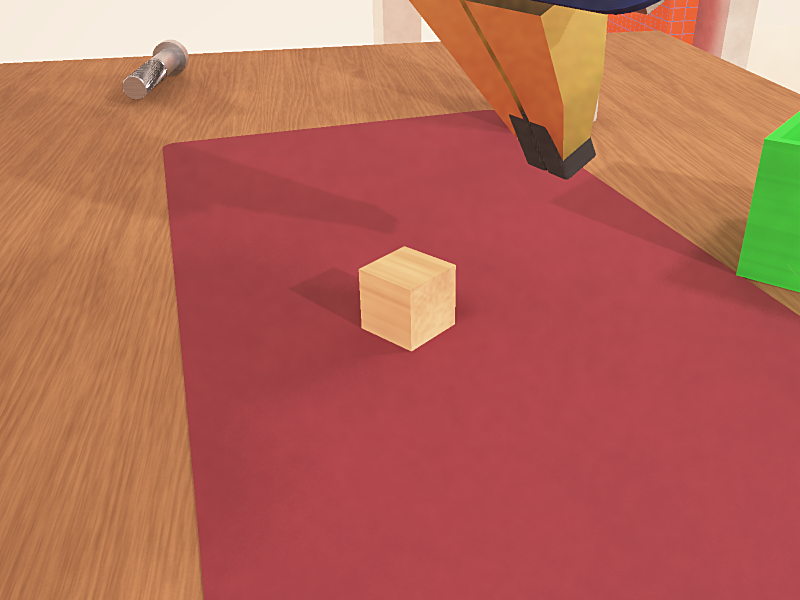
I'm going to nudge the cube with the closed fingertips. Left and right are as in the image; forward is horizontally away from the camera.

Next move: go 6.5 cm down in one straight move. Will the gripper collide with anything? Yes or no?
Yes
